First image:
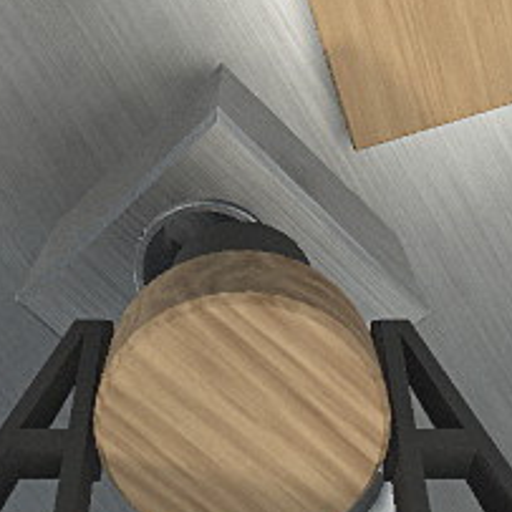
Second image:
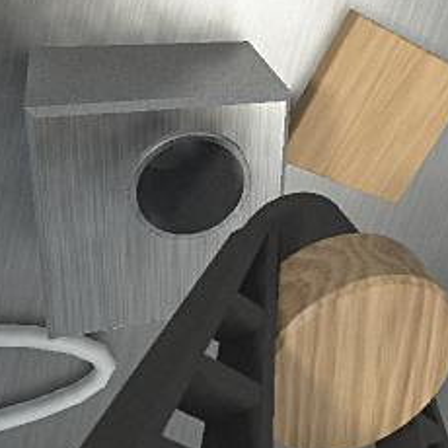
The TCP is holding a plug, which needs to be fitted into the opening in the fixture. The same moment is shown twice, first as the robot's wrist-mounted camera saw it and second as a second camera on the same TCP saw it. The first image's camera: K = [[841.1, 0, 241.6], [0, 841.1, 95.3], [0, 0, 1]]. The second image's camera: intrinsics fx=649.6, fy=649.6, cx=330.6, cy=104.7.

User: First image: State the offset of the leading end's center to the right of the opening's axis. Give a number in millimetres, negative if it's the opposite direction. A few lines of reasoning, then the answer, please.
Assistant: Leading end at [241, 289], opening at [206, 271]
Gap along the axis ≈ 32.4 mm
Pushed straight in, it lands at [241, 210]
Its miss has a component of 32.1 px to the right
Scale that way ≈ 5.1 px/mm
Offset = 32.1 / 5.1 = 6.3 mm
So: 6.3
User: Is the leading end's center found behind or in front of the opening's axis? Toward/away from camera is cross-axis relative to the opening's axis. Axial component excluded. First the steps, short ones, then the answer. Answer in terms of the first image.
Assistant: The first image: leading end at [241, 289], opening at [206, 271]
The second image: leading end at [292, 242], opening at [192, 188]
Let g be the gap along the axis, d the offset away from the first image's camera, and s the offset to the right in the first image
s ≈ 6.3 mm
In the first image it looks 2.4 mm out along the axis: 0.44 g + 0.9 d - 0.04 s = 2.4
In the second image it looks 14.6 mm across the axis (right is positive): -0.91 d + 0.42 s = 14.6
Solving: g = 32.9 mm, d = -13.1 mm
So: In front
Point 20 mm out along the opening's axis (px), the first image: [201, 322]
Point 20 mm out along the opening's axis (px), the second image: [209, 235]
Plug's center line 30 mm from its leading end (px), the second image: [351, 349]
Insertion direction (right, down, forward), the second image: [-0.36, -0.39, 0.85]
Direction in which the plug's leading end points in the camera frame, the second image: [-0.37, -0.39, 0.84]
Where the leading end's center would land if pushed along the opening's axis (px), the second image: [250, 166]
